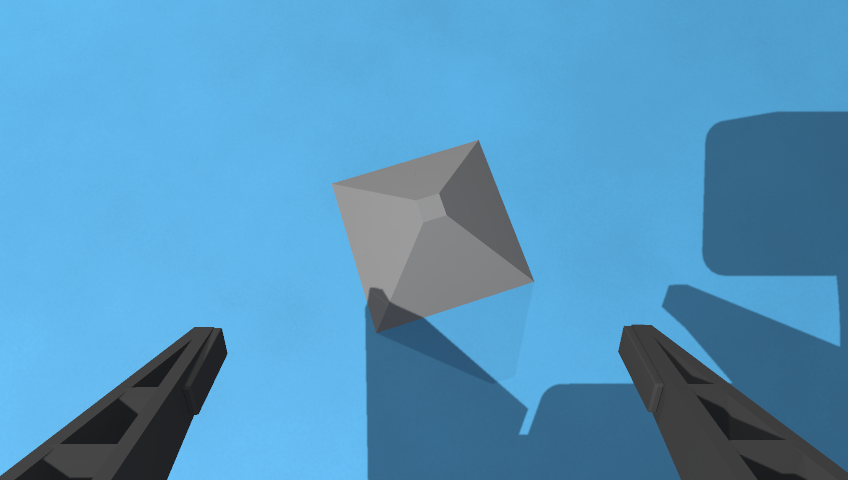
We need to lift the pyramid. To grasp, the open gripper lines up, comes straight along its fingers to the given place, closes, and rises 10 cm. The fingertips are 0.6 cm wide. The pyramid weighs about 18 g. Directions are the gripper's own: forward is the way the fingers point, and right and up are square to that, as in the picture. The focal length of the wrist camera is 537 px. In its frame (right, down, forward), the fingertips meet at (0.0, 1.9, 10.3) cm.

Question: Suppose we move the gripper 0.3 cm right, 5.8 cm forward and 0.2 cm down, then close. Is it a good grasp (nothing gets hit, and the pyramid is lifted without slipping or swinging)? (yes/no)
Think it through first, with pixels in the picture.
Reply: Open fingertips: (301, 217) and (564, 216)
Their height above the table: 1.1 cm
Way in: clear.
The fingers overlap it by 1.1 cm from their tips.
They meet a corner or a slope.
That's too steep for friction to hold.
Answer: no

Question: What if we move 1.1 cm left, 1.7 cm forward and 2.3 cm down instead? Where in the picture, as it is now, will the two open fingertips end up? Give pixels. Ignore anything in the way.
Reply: (220, 373) and (536, 372)

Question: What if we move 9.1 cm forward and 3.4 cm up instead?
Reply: (299, 66) and (543, 65)

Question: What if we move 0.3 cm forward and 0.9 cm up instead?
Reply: (222, 290) and (623, 288)

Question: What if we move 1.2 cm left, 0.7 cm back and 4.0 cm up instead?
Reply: (80, 156) and (603, 153)

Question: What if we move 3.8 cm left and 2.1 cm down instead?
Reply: (62, 421) and (422, 418)

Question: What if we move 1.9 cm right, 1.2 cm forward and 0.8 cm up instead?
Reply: (331, 272) and (701, 270)

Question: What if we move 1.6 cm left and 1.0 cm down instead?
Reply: (155, 381) and (533, 379)
